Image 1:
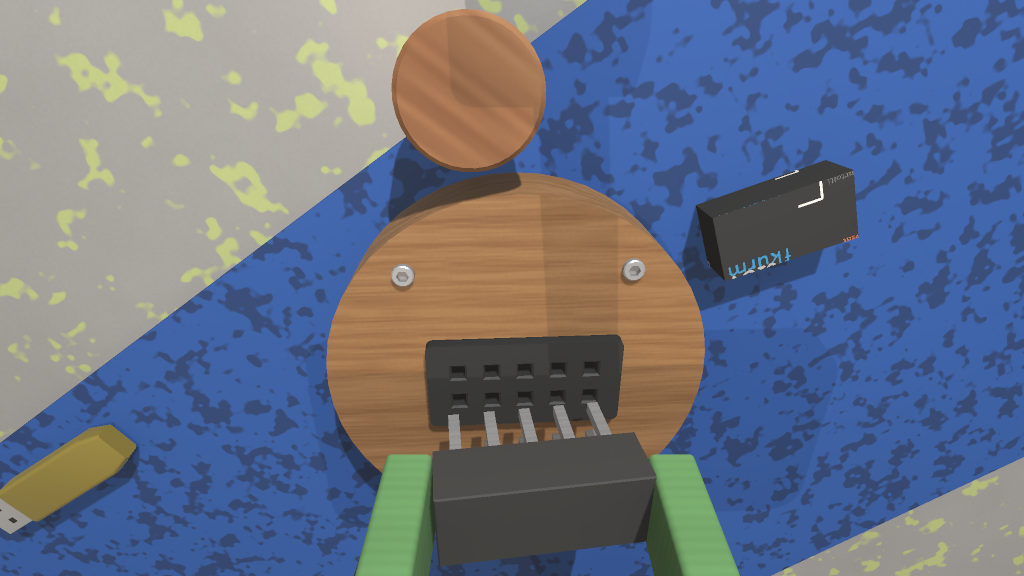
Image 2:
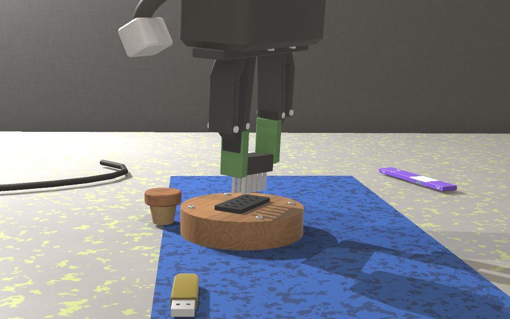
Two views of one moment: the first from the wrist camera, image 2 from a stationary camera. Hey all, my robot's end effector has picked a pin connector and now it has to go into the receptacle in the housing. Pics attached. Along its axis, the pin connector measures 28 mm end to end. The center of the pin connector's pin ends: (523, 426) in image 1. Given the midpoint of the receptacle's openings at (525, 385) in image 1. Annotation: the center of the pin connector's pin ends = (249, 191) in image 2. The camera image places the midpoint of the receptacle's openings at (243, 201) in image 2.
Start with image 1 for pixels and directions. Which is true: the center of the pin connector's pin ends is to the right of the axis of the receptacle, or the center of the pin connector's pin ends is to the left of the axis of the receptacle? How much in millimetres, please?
Left, 2 mm

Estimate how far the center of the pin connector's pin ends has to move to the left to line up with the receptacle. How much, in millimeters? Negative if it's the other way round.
-2

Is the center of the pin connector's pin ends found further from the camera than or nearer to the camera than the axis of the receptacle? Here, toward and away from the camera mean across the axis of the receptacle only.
Further
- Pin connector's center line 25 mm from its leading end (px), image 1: (544, 511)
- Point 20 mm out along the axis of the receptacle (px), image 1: (532, 441)
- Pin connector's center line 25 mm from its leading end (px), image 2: (250, 158)
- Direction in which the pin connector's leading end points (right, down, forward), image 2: [-0.06, 0.99, 0.10]
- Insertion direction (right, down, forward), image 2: [-0.02, 0.99, 0.17]
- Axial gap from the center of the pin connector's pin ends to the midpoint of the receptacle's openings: 9 mm
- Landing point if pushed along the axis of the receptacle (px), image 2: (248, 202)
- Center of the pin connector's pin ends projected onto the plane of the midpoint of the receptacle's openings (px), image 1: (521, 403)

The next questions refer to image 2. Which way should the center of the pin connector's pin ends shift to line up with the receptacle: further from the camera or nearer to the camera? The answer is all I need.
Further

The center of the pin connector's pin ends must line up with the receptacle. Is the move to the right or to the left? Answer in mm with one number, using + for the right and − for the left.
-4

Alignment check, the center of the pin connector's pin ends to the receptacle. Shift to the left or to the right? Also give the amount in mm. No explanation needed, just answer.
Left, 4 mm
